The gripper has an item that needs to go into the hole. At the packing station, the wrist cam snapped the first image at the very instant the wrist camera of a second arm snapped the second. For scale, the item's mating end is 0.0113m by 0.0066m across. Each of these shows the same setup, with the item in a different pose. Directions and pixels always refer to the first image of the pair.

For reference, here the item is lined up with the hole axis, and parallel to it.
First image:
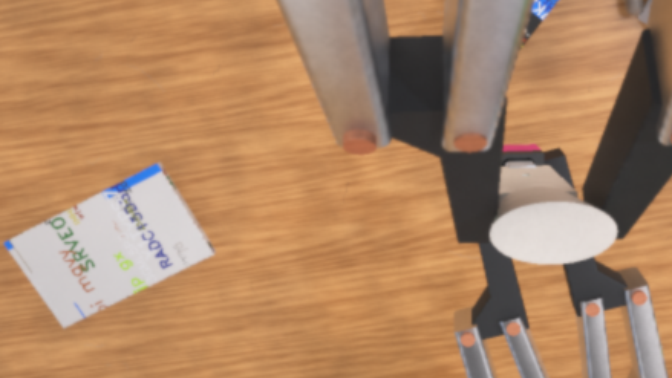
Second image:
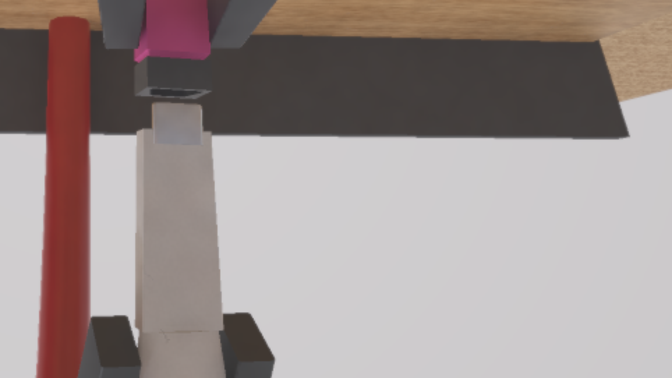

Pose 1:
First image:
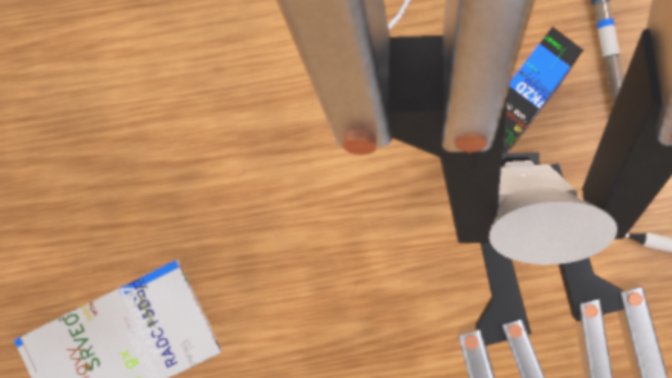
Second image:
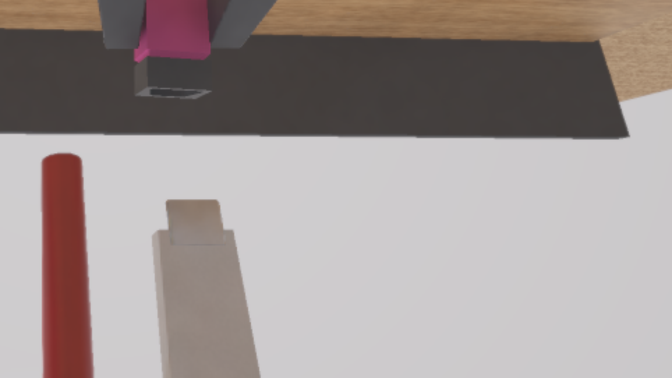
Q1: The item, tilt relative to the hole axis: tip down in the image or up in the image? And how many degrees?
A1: up, 16 degrees
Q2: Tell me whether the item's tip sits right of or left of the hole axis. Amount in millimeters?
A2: left, 1 mm
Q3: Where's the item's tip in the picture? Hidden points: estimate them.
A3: [519, 172]
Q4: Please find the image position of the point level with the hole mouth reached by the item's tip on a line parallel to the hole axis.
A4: [513, 182]
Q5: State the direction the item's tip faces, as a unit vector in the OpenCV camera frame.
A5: [0.00, -0.21, 0.98]

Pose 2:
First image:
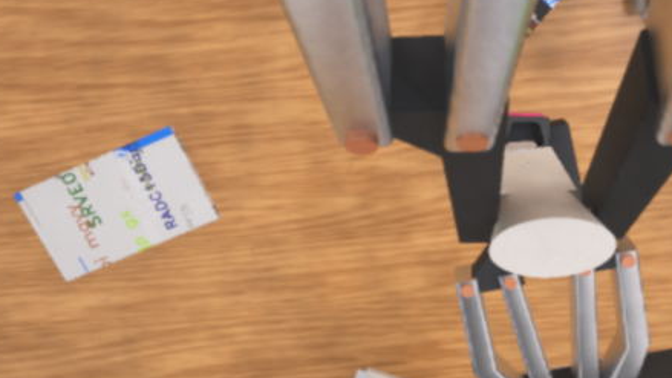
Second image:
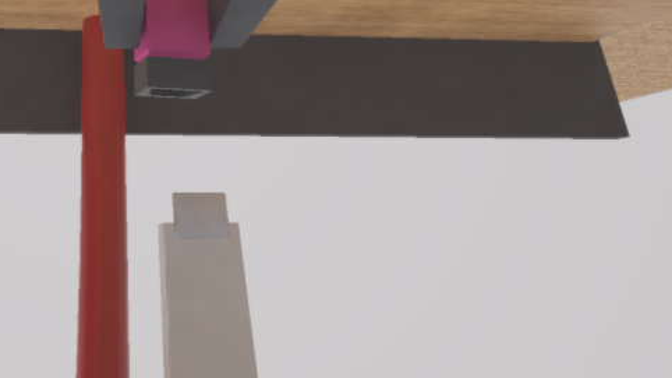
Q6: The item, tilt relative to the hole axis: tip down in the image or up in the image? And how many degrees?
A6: up, 7 degrees
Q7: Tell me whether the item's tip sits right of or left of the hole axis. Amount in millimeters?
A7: left, 3 mm
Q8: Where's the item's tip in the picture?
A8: [520, 153]
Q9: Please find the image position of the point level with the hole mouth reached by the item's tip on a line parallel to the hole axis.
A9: [514, 144]
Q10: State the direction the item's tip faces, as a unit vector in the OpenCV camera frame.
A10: [0.01, -0.33, 0.95]

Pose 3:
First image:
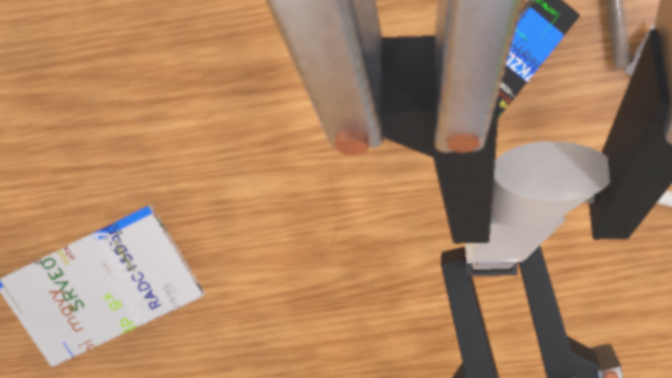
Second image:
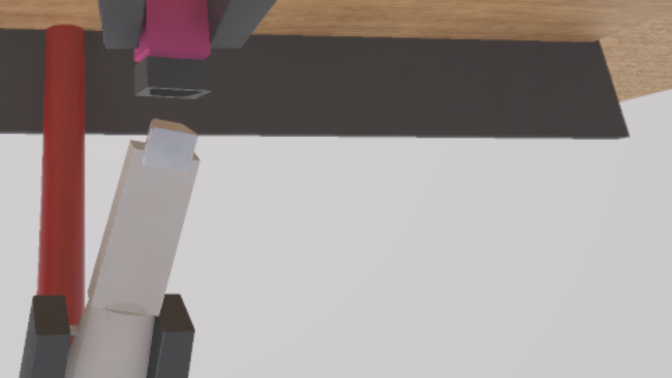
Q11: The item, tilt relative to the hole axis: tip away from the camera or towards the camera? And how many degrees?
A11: away, 27 degrees
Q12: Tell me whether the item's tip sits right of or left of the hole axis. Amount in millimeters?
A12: 0 mm
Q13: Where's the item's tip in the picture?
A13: [491, 257]
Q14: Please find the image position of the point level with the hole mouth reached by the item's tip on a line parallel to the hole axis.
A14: [490, 251]
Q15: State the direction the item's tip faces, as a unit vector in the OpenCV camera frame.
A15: [-0.12, 0.30, 0.95]

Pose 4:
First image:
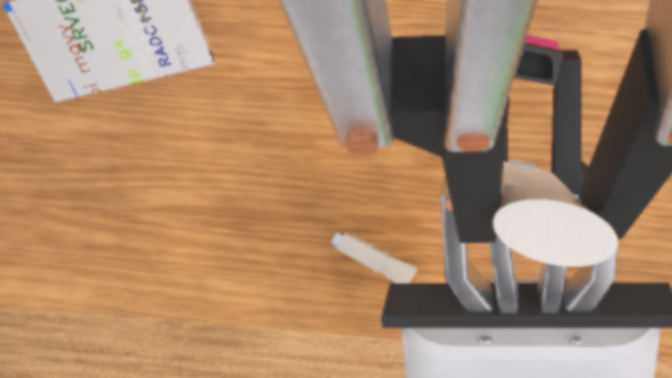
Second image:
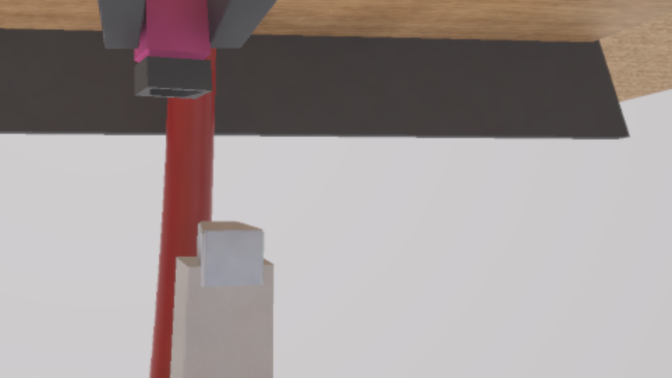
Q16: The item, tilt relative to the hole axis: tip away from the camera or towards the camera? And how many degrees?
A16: away, 11 degrees
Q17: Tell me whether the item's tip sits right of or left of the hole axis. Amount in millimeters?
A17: left, 11 mm
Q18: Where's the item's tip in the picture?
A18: [520, 172]
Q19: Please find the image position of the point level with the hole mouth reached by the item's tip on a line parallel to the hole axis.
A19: [516, 141]
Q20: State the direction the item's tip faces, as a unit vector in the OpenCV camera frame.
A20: [0.00, -0.21, 0.98]

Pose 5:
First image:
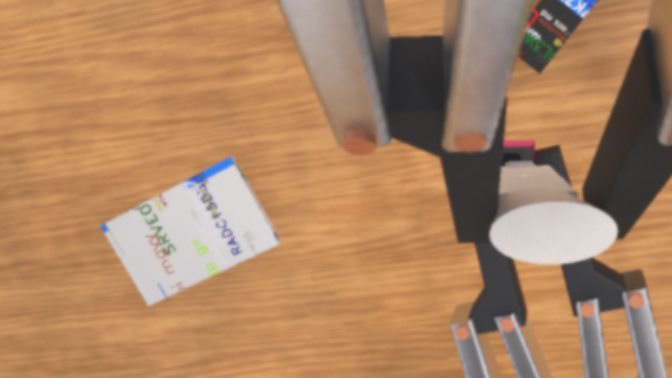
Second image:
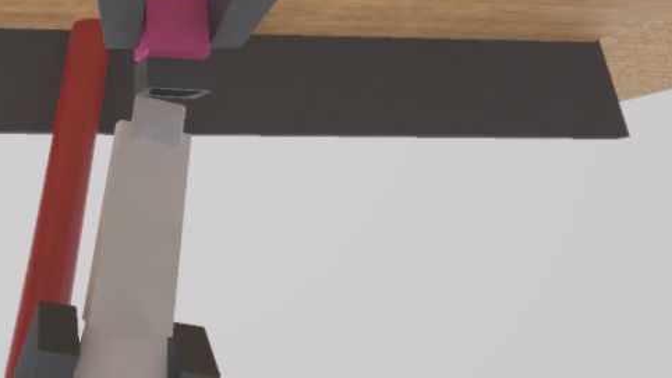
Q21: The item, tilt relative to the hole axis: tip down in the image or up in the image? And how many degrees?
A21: 0 degrees
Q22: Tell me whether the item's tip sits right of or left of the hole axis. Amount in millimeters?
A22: right, 4 mm
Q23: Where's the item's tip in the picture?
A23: [519, 172]
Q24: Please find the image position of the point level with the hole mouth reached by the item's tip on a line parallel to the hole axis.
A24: [520, 171]
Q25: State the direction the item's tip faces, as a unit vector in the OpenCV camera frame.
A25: [0.00, -0.21, 0.98]
